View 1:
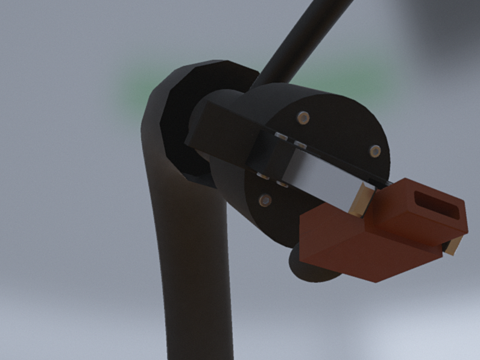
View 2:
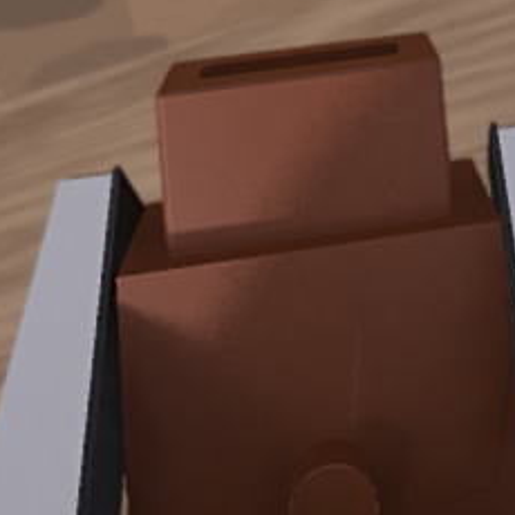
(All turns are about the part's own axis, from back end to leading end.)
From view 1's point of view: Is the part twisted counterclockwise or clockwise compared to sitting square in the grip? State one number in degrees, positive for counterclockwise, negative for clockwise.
3.5
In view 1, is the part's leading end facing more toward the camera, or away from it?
Toward
